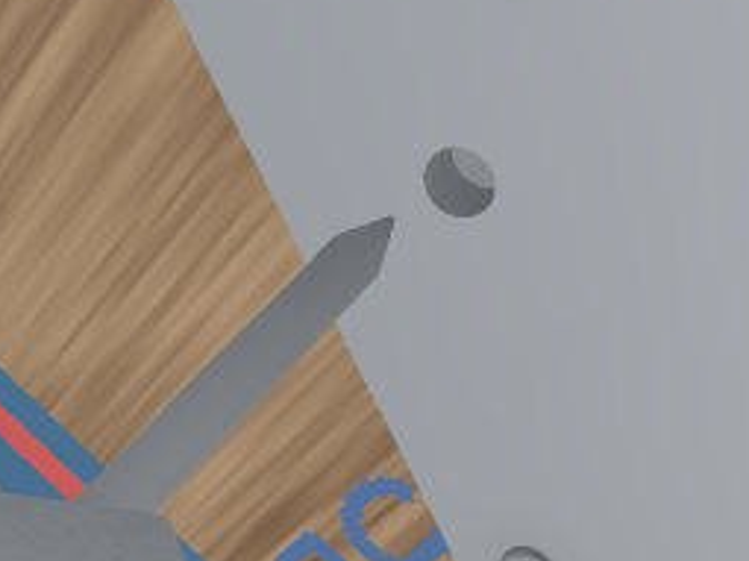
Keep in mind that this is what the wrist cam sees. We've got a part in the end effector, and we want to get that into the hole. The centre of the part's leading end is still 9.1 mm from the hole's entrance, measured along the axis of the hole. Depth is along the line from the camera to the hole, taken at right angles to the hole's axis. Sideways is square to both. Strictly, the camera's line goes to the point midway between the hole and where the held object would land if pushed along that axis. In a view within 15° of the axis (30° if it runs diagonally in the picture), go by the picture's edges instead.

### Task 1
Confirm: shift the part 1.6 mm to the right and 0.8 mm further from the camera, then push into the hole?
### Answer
Yes. It's already straight, so go ahead.
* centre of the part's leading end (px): [391, 219]
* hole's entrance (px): [459, 182]
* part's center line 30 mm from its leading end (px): [157, 463]
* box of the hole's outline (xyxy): [423, 147, 495, 217]
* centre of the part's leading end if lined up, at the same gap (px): [401, 244]
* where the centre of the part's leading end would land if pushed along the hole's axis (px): [449, 159]
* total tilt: 0.0°
